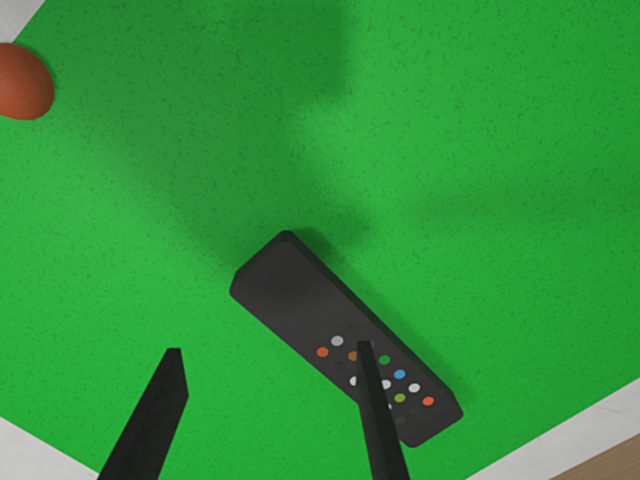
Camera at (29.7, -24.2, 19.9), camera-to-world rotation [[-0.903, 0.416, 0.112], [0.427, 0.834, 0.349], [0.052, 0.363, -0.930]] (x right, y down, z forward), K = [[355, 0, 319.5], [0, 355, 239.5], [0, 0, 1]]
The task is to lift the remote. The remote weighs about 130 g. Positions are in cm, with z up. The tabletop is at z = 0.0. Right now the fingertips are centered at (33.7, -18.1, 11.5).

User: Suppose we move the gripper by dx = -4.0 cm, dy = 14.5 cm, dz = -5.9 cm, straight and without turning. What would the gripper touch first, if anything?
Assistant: Nothing

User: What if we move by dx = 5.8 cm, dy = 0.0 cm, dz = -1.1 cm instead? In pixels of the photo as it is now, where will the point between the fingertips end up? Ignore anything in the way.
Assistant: (122, 409)

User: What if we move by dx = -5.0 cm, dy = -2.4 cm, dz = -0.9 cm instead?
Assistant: (395, 215)

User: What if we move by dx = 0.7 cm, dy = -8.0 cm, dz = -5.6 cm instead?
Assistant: (160, 108)
